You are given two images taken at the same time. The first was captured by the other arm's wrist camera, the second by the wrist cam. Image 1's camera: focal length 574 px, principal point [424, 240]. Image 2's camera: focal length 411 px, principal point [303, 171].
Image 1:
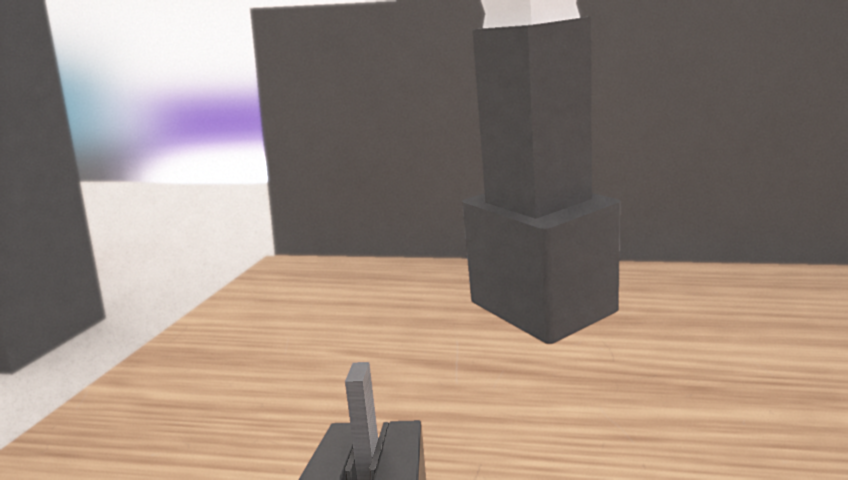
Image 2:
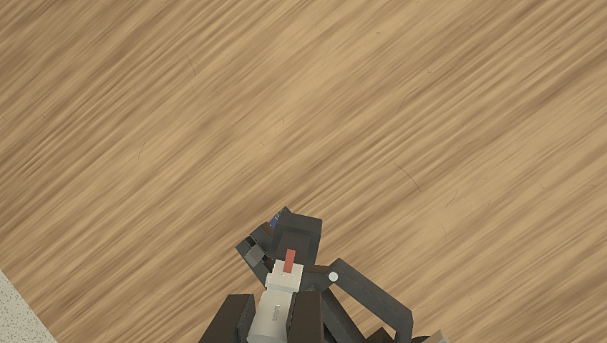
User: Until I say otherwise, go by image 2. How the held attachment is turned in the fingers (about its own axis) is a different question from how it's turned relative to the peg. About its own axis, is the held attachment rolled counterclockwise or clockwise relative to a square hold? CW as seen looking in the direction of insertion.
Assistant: clockwise
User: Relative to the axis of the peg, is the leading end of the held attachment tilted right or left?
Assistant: left
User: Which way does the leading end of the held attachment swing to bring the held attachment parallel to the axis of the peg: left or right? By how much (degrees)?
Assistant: right, 4 degrees
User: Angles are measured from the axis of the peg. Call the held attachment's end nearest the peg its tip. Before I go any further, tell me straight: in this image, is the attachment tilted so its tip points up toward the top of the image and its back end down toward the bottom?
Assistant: Yes
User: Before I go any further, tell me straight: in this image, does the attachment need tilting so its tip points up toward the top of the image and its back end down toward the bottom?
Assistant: No
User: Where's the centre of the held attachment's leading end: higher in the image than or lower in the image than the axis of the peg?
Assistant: higher
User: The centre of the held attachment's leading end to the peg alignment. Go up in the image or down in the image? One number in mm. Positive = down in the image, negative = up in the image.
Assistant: 19
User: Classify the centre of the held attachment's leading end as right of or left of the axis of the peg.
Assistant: right
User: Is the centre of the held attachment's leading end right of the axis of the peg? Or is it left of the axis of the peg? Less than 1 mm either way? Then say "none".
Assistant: right
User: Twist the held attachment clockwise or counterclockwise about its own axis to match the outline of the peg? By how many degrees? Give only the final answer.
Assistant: clockwise, 36 degrees
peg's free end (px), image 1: [357, 371]
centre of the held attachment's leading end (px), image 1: [541, 306]
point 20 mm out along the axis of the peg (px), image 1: [343, 260]
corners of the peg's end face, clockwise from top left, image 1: [352, 362], [369, 361], [362, 380], [344, 381]
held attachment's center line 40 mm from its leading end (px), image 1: [530, 37]
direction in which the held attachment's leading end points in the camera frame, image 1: [0.11, 0.93, 0.36]
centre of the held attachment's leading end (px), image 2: [298, 230]
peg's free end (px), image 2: [250, 260]
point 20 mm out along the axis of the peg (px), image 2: [238, 275]
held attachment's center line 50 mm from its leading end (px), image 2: [284, 284]
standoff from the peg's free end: 12 mm
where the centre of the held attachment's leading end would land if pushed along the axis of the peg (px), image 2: [302, 224]
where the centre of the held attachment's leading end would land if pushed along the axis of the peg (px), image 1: [543, 373]
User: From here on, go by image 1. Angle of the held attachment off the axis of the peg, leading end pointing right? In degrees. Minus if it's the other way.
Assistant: 2
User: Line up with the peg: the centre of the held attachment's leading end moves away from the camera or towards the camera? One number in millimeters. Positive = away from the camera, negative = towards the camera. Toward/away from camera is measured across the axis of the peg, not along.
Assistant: 5
